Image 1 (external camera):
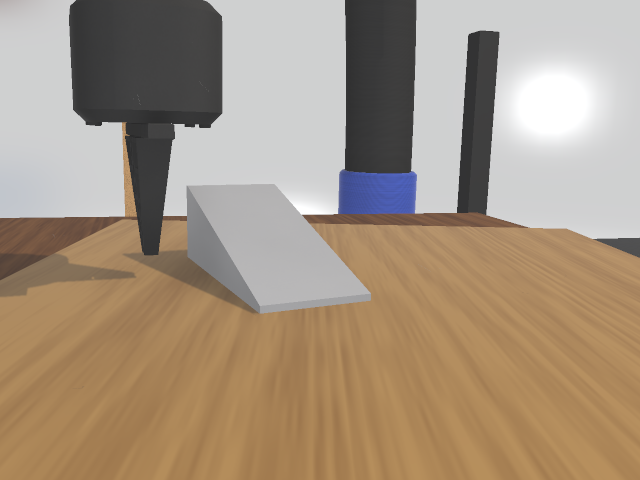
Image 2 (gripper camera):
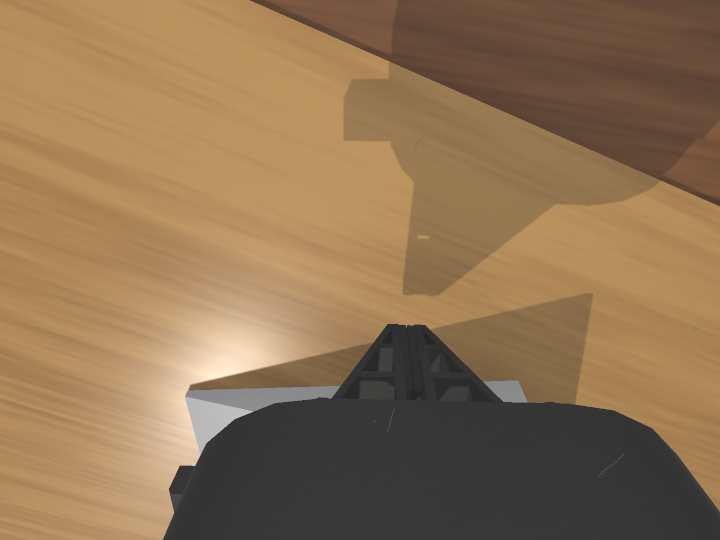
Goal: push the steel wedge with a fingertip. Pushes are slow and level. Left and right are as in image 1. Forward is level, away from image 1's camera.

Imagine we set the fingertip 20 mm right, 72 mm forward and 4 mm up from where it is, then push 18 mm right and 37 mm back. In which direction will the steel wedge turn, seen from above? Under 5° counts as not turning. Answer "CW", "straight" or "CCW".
straight
